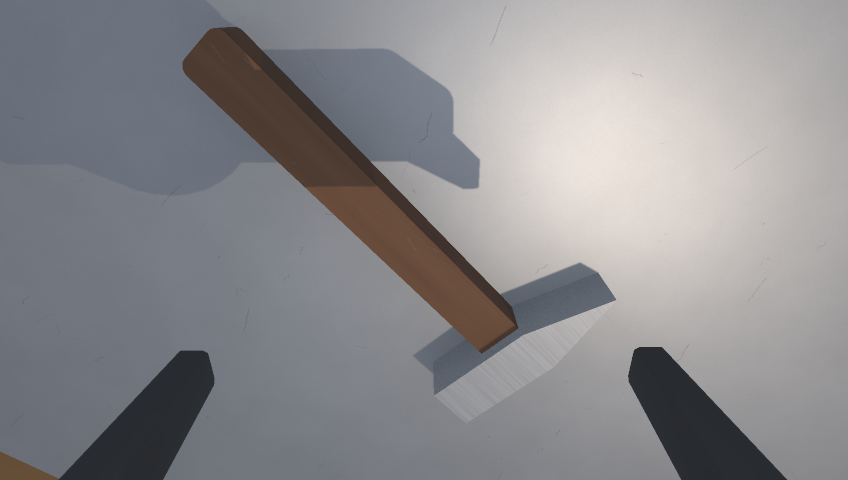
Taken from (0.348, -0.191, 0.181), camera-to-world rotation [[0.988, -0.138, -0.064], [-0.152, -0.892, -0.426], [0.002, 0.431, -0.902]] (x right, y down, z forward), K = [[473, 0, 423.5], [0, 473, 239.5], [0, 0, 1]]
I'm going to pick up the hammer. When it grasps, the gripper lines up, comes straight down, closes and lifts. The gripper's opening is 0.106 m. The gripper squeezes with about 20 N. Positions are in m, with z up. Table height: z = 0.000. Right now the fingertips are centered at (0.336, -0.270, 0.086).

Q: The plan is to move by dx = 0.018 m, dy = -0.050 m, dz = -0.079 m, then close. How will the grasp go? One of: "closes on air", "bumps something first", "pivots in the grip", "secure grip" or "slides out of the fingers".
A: secure grip

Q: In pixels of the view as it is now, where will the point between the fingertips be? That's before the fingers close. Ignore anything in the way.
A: (479, 329)

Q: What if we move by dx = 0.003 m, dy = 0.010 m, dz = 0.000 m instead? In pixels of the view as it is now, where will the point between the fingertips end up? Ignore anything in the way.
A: (429, 332)

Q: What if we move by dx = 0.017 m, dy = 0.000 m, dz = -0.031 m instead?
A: (475, 291)

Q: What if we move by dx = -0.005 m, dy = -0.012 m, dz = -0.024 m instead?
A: (411, 345)

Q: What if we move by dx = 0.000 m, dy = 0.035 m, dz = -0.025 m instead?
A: (401, 199)

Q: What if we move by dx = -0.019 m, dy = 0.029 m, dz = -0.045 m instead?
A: (347, 205)

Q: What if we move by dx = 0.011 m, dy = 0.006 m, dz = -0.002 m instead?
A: (462, 336)

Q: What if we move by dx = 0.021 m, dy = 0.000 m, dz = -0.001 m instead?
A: (503, 352)
